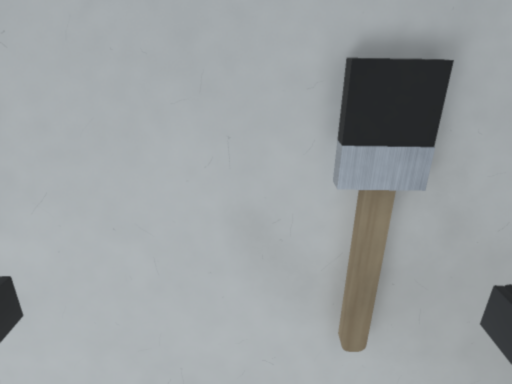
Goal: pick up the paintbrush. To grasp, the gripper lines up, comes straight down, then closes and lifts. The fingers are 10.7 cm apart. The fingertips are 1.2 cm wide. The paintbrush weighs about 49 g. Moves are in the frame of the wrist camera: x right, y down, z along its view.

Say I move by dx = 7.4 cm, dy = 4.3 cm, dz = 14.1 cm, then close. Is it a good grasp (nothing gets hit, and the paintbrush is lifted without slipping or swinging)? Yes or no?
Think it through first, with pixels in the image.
Open fingertips: [286, 297] and [454, 300]
Their height above the table: 2.3 cm
Way in: clear.
Between the pads: nothing. They close 1.1 cm short of it.
Answer: No

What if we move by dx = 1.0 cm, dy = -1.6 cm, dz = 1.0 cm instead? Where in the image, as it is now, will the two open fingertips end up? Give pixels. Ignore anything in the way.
[84, 222] and [497, 230]

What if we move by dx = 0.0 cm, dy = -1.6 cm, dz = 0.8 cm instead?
[41, 220] and [463, 228]
